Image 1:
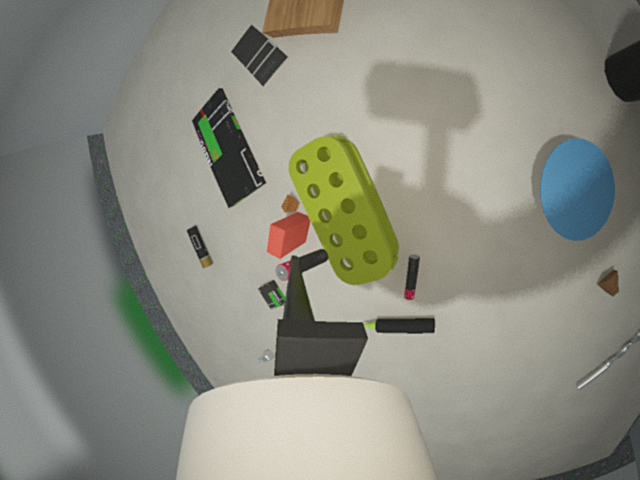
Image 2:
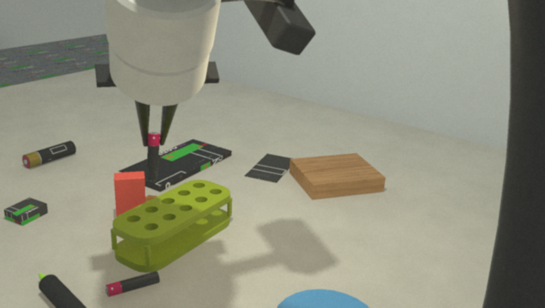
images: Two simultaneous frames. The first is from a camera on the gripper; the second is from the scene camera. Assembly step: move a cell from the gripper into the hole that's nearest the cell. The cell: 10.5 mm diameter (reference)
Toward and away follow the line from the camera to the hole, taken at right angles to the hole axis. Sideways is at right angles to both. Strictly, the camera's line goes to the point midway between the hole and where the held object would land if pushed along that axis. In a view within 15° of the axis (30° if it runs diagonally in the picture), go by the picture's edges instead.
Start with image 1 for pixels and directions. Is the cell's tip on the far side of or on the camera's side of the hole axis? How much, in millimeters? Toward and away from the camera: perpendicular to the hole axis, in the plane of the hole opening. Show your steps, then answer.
Image 1: tip at (322, 255), hole at (336, 240)
Image 2: tip at (151, 179), hole at (151, 209)
Let g be the gap along the axis, d the offset away from image 1's camera, and s the offset downward in image 1
s ≈ 2.5 mm
In image 1 it looks 14.5 mm out along the axis: 0.51 g + 0.86 d - 0.01 s = 14.5
In image 2 it looks 27.7 mm out along the axis: 0.88 g + 0.23 d - 0.42 s = 27.7
Solving: g = 33.4 mm, d = -2.9 mm
Answer: 2.9 mm to the camera's side
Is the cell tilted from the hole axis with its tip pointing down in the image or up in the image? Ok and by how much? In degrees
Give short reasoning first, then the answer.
Tip at (322, 255)
30 mm back along its center line: (296, 266)
If it were straight, that would be at (301, 273)
The difference has a component of 8.4 px up in the image
At about 1.59 px/mm, that's 8.4 / 1.59 = 5.3 mm
Its back end leans asin(5.3 / 30) = 10° that way, so its tip points down in the image
Answer: 10 degrees down
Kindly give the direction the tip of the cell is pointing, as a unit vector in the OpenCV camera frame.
[0.56, -0.18, 0.81]
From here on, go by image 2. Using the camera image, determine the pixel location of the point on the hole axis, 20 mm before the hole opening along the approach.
(150, 190)
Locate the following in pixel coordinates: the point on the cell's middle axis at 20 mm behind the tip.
(152, 158)
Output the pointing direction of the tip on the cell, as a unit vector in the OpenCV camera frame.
[-0.09, 0.97, 0.22]
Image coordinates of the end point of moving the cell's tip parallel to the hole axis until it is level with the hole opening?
(153, 211)
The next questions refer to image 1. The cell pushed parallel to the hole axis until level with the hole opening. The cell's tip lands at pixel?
(340, 240)
